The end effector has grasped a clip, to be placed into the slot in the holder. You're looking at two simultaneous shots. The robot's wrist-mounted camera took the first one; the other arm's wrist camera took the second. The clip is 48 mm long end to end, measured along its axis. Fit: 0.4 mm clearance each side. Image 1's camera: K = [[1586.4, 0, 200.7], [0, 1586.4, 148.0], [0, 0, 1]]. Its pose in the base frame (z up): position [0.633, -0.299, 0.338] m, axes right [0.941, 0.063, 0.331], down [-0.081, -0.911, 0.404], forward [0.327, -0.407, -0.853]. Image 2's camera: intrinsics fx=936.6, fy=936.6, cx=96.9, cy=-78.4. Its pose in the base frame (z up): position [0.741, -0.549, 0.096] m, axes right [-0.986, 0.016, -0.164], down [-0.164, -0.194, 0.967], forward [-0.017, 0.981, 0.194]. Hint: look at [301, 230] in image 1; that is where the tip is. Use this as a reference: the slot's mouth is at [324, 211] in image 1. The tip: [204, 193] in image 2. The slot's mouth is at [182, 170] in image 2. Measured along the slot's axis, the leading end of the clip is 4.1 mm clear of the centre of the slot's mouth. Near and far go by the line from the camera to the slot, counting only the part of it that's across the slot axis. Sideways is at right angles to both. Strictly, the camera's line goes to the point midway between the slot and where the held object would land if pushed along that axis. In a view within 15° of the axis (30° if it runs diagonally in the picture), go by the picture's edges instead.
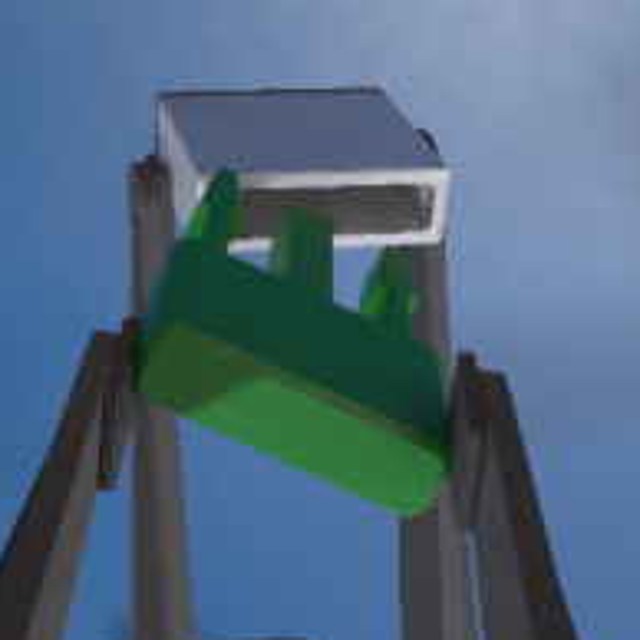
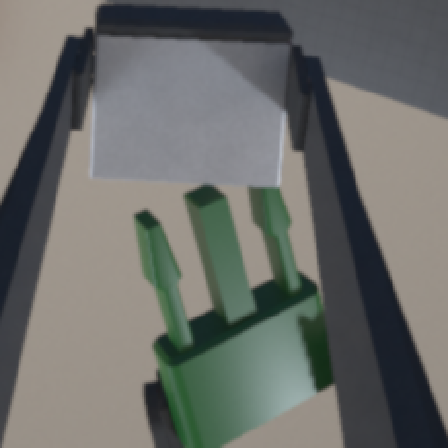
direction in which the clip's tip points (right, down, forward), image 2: [-0.26, -0.94, -0.23]
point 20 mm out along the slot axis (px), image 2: [176, 269]
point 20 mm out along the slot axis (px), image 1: [371, 286]
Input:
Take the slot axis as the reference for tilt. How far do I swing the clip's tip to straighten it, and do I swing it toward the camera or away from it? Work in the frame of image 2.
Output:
5°, away from the camera
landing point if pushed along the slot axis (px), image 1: [293, 215]
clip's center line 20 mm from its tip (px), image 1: [298, 300]
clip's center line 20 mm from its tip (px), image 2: [228, 286]
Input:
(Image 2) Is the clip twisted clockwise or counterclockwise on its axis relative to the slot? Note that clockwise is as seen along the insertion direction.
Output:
clockwise
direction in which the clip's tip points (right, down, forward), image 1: [0.08, -0.36, 0.93]
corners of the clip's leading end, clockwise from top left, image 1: [219, 165], [406, 252], [382, 293], [197, 207]
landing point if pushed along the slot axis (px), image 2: [205, 172]
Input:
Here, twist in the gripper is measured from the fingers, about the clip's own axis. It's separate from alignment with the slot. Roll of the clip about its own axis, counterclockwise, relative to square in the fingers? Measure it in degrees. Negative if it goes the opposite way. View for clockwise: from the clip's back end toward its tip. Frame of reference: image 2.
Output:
-21
